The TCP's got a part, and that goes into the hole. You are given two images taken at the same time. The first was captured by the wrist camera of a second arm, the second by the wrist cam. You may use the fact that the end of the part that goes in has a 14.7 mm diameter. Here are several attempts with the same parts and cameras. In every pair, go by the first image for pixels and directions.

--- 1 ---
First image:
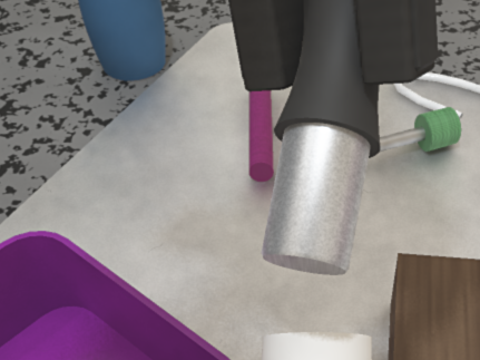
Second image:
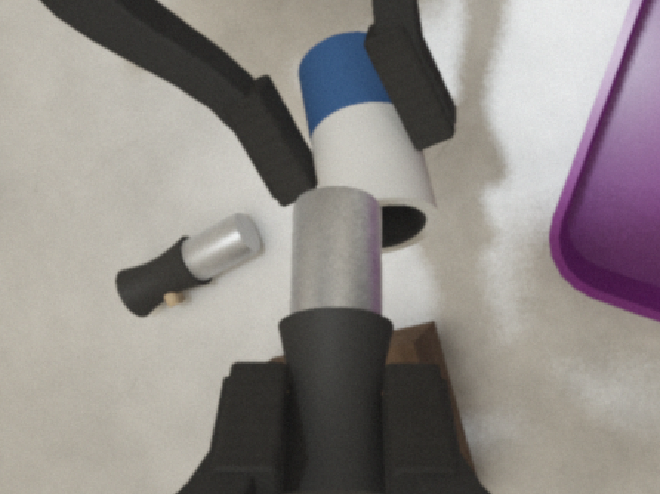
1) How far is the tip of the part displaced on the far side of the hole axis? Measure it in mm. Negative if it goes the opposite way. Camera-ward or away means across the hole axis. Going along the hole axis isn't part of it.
-28.4
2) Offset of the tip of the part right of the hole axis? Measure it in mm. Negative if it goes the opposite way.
-2.3
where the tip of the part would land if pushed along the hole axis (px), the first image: (304, 321)
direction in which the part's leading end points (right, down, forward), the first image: [-0.18, 0.98, -0.09]
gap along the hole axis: 9.3 mm

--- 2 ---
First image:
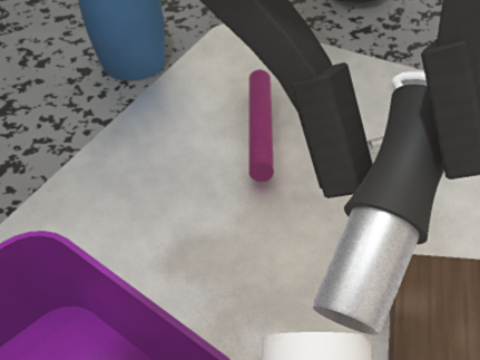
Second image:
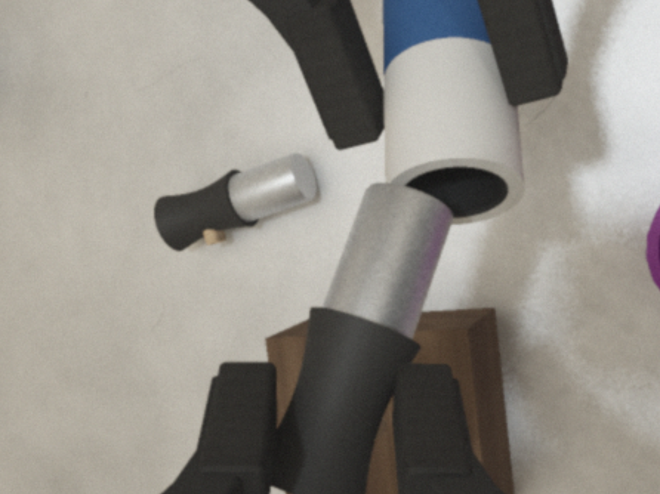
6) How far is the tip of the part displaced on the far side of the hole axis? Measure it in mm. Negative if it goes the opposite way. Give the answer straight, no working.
-5.3
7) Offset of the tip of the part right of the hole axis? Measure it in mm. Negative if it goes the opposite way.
5.7
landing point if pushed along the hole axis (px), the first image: (345, 335)
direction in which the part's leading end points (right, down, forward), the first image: [-0.38, 0.91, -0.15]
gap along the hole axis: 2.8 mm

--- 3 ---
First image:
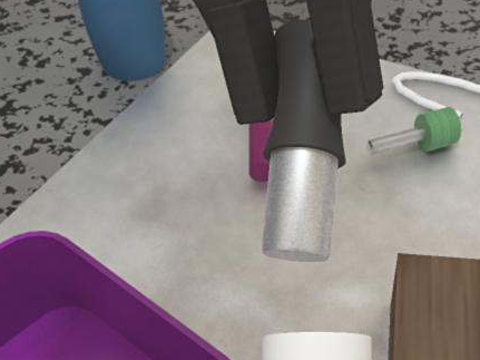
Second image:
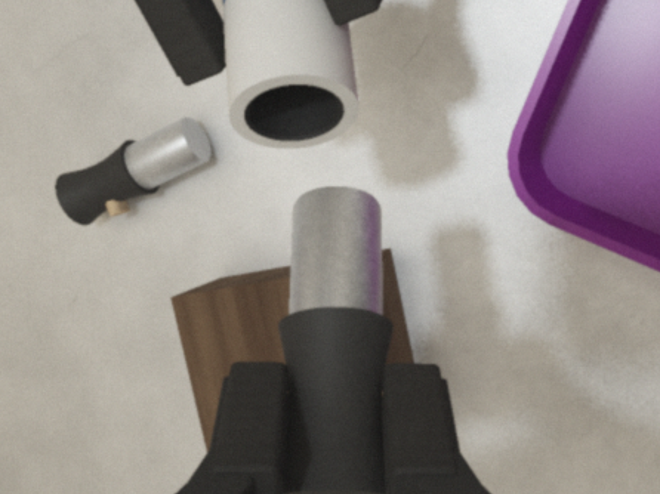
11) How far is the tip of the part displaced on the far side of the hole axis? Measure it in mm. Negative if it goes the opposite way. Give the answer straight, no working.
3.8
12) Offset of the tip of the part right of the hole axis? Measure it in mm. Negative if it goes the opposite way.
-4.5
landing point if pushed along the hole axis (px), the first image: (295, 339)
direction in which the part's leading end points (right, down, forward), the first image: [-0.09, 0.99, -0.08]
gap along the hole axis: 17.9 mm

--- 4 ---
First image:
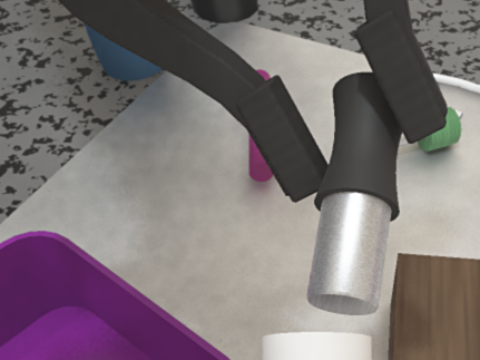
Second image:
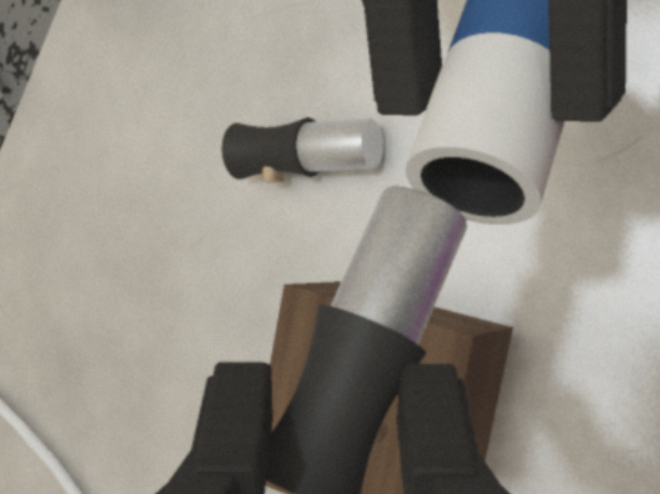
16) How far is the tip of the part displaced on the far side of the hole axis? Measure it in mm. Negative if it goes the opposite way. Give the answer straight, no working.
-3.2
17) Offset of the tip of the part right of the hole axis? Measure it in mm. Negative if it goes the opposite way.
5.1
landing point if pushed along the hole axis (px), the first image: (342, 336)
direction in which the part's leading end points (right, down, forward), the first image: [-0.15, 0.96, -0.25]
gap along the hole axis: 6.3 mm

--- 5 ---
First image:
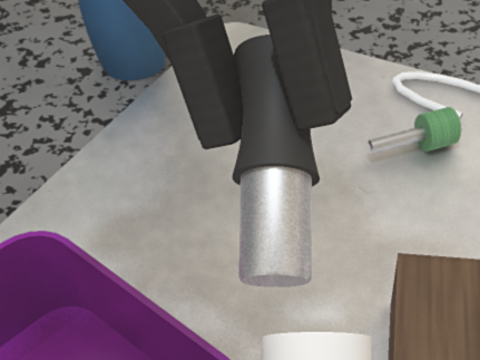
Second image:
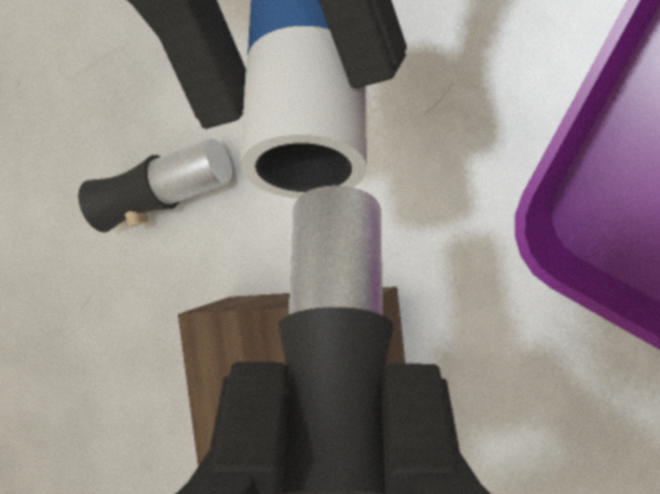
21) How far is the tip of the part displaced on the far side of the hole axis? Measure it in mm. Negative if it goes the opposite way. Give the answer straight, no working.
-3.3
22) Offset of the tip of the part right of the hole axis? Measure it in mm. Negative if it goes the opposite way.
-8.5
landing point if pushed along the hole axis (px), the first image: (274, 336)
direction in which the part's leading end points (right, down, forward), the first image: [0.00, 0.99, -0.13]
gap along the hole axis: 11.1 mm
